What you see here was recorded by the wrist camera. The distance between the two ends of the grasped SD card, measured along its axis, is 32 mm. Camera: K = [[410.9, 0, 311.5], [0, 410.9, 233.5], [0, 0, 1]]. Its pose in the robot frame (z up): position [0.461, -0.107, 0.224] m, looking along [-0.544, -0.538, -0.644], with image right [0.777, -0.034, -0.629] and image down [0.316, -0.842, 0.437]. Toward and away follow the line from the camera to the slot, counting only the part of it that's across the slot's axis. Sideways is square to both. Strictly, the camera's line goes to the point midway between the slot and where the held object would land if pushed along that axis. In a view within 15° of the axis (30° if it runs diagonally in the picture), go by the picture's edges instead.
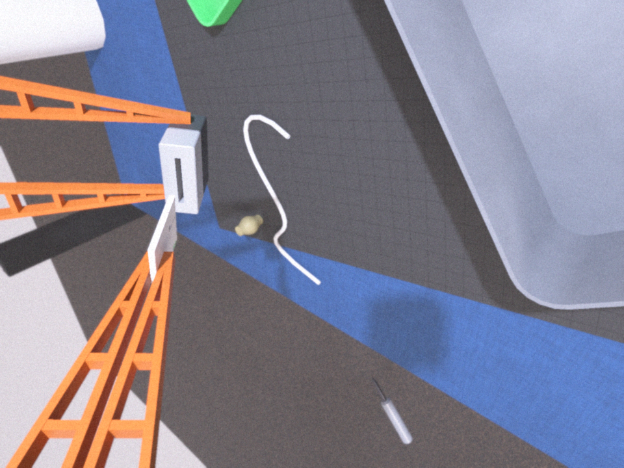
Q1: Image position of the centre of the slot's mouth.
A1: [179, 181]

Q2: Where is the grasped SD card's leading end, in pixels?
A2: [173, 217]

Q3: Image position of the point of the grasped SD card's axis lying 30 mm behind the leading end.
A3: [154, 270]

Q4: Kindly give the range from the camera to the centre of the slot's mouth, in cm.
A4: 19.6 cm

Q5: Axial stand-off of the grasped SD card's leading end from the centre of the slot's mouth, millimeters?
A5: 21.2 mm

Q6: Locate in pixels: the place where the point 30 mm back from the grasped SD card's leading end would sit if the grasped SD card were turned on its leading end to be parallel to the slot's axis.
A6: [153, 270]

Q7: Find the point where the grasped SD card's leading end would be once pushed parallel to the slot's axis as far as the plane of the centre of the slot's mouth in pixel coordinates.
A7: [184, 188]

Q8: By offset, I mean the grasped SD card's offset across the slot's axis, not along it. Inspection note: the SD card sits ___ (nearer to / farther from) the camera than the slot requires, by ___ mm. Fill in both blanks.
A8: Farther from, 2.7 mm

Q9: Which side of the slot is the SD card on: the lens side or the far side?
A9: the far side

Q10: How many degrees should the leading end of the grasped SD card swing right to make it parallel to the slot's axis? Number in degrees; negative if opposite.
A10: +1

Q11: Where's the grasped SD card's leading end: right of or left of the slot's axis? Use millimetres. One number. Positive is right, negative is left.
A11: +3.0

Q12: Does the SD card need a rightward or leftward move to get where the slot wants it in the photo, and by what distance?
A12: Leftward, 3.0 mm

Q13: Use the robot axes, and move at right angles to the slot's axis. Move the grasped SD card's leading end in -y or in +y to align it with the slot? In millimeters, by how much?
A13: +y, 3.8 mm

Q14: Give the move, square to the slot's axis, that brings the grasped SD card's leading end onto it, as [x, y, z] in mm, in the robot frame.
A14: [-0.6, 3.8, 1.3]

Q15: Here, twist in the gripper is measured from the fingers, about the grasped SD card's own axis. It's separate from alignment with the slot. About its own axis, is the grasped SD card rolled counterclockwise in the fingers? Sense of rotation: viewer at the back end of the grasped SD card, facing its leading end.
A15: no

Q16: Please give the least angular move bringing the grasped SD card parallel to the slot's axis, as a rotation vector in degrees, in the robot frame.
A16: [0, -1, 0]

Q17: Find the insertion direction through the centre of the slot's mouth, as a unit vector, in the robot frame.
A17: [-0.63, 0.16, -0.76]

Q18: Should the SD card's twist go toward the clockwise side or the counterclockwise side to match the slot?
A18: counterclockwise

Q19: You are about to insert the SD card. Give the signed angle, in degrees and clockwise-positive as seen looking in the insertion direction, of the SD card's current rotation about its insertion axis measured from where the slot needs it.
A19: +3°

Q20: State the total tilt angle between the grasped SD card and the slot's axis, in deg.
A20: 1°
